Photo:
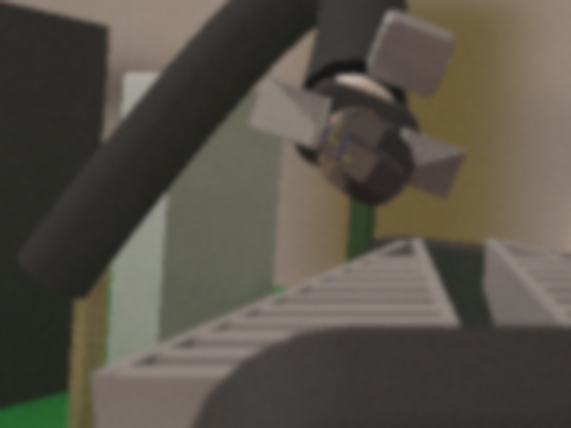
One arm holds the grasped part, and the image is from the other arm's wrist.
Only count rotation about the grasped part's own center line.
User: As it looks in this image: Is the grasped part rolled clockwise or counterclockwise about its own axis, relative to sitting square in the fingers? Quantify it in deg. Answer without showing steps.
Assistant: 14° clockwise
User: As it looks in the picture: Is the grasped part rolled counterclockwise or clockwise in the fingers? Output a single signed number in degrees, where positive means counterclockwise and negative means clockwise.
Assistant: -14
